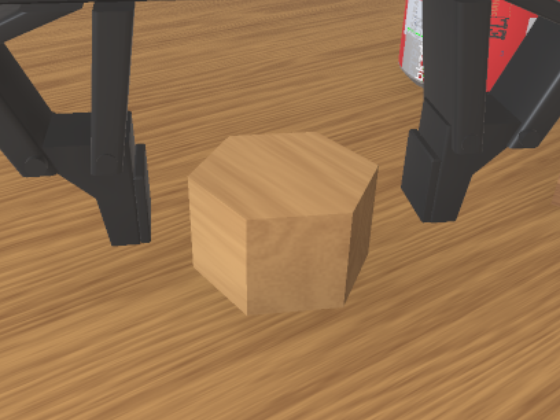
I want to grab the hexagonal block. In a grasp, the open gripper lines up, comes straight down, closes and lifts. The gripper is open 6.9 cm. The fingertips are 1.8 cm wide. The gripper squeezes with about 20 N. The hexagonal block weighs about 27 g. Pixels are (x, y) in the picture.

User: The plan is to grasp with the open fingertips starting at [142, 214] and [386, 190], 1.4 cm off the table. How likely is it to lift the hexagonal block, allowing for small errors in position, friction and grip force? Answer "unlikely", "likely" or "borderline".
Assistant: borderline
